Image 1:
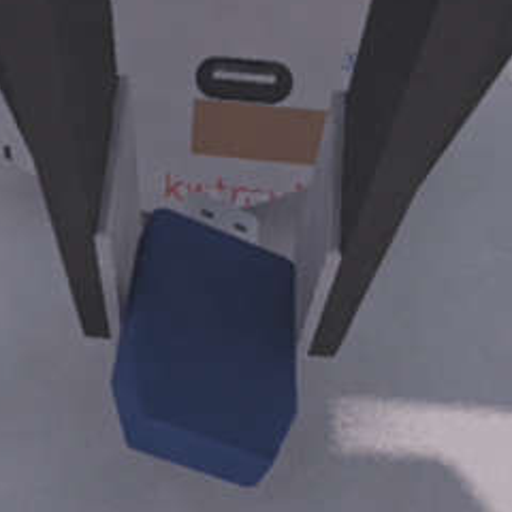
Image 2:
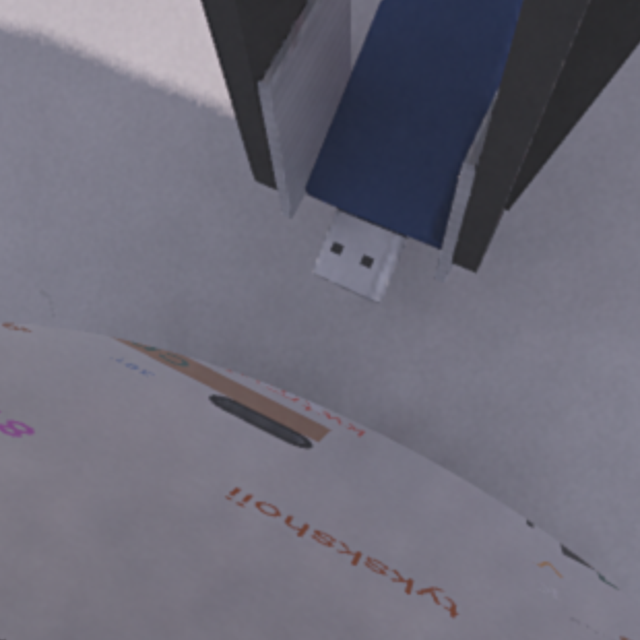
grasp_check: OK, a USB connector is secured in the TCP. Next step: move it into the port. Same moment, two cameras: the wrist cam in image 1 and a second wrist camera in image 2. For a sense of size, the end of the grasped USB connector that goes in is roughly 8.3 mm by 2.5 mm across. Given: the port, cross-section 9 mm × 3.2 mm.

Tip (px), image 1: (220, 211)
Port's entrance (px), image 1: (243, 80)
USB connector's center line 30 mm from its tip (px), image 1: (201, 427)
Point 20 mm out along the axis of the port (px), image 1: (228, 182)
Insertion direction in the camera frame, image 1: [0.13, -0.73, 0.67]
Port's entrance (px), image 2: (260, 421)
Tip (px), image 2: (345, 288)
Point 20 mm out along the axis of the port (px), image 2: (353, 220)
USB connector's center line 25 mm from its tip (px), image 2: (445, 46)
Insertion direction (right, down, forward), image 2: [-0.42, 0.90, 0.10]
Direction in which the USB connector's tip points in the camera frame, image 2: [-0.38, 0.92, 0.09]
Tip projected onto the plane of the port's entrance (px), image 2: (287, 412)
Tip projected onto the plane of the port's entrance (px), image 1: (231, 143)

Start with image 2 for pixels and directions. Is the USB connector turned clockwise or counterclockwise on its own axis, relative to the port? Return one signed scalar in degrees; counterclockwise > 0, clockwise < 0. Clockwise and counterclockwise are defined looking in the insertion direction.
-21

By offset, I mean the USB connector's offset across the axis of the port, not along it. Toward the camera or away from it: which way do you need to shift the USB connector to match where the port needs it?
Toward

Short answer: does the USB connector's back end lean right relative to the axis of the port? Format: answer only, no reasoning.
No

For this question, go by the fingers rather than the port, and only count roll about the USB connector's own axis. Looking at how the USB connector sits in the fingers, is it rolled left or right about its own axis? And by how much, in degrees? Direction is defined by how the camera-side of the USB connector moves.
Left, 21°

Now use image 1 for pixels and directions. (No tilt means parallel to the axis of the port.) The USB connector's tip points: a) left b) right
a
